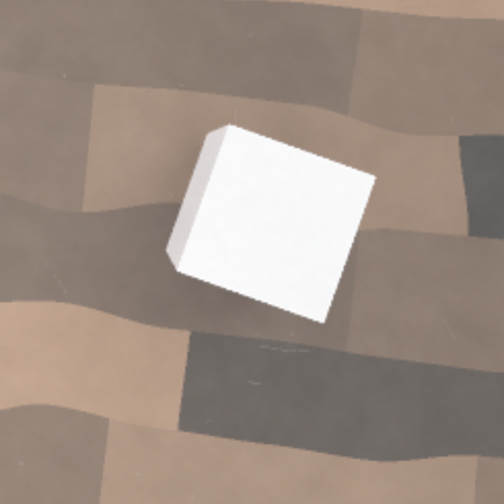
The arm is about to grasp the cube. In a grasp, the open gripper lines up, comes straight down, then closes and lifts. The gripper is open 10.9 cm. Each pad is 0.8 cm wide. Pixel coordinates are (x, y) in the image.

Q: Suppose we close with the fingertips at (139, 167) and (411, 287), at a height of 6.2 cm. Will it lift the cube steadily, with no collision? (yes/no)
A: no
